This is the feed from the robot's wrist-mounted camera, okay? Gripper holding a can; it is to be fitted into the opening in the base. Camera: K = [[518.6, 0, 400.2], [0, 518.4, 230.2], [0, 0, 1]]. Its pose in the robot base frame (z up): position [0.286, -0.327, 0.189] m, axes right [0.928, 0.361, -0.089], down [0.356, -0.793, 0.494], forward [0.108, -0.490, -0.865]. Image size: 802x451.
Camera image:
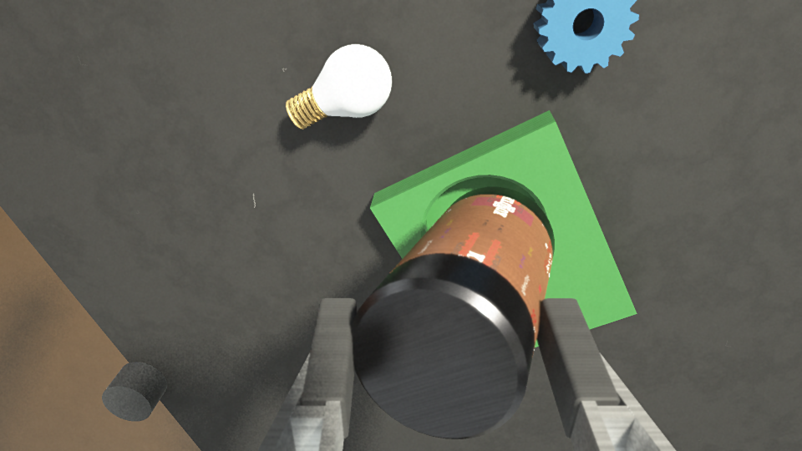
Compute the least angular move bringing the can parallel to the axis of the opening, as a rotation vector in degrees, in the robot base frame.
[3, 17, 0]
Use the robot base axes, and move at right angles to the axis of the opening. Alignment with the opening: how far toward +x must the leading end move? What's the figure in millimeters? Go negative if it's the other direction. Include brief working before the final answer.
Move to the right ≈ -4.6 mm, along [0.85, 0.53, 0.00]
Move away from the viewer ≈ 15.5 mm, along [0.53, -0.85, 0.00]
x: -4.6 × 0.85 + 15.5 × 0.53 = 4.3 mm
Final answer: 4.3
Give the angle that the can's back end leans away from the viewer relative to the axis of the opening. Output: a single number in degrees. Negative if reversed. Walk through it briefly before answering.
Leading end at (495, 240)
50 mm back along its center line: (467, 296)
If it were straight, that would be at (506, 323)
The difference has a component of 26.1 px toward the viewer
At about 2.58 px/mm, that's 26.1 / 2.58 = 10.1 mm
Its back end leans asin(10.1 / 50) = 12° that way, so its leading end points away from the viewer
Final answer: -12
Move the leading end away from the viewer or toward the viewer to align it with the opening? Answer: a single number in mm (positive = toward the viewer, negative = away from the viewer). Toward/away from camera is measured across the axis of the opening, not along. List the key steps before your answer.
Leading end at (495, 240), opening at (483, 232)
Gap along the axis ≈ 34.2 mm
Pushed straight in, it lands at (490, 202)
Its miss has a component of 29.7 px toward the viewer
Scale that way ≈ 1.92 px/mm
Offset = 29.7 / 1.92 = 15.5 mm
Final answer: -15.5
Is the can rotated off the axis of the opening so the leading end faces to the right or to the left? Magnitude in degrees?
13° right
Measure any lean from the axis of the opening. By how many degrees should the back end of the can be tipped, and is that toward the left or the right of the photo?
13°, toward the right.
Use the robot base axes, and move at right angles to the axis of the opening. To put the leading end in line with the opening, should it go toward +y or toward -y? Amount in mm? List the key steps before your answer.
Move to the right ≈ -4.6 mm, along [0.85, 0.53, 0.00]
Move away from the viewer ≈ 15.5 mm, along [0.53, -0.85, 0.00]
y: -4.6 × 0.53 + 15.5 × -0.85 = -15.6 mm
Final answer: 15.6 mm -y
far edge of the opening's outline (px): (489, 280)
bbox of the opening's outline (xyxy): [425, 179, 544, 281]
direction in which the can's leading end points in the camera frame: [0.34, -0.32, 0.89]
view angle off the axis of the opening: 30°
